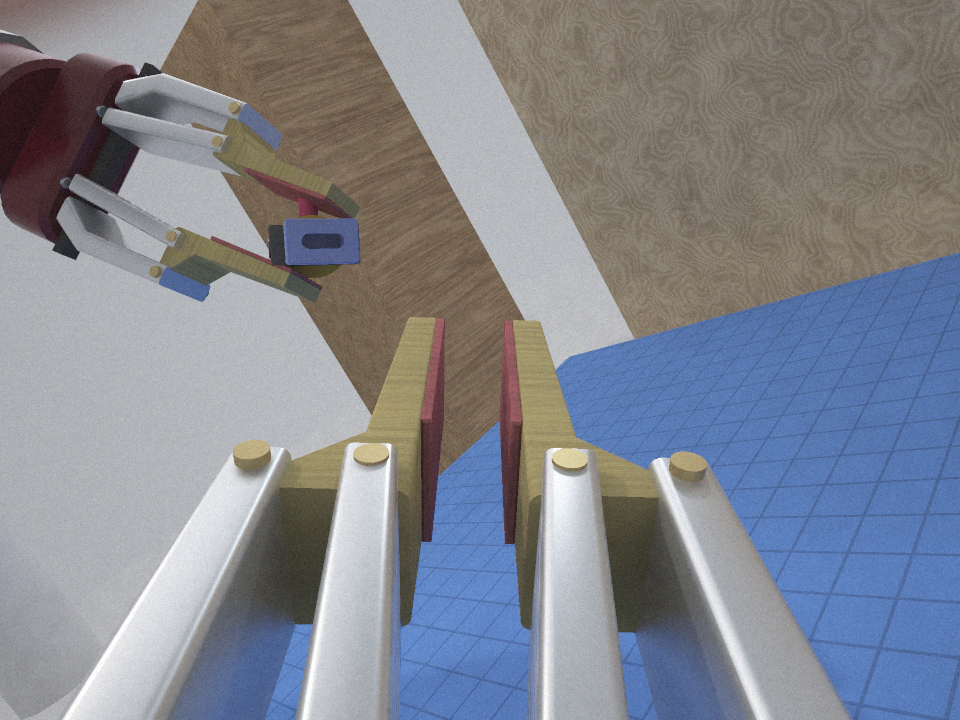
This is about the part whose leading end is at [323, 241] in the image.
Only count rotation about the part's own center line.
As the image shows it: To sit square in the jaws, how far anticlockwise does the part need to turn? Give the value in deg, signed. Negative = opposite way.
-28
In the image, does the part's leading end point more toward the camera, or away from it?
toward
